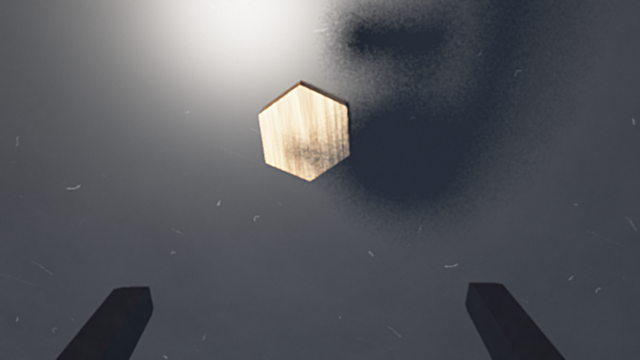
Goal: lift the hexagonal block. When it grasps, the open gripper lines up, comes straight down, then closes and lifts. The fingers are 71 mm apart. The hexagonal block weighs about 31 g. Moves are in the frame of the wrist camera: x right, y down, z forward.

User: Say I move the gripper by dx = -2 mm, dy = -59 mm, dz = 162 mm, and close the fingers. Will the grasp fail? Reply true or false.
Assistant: false
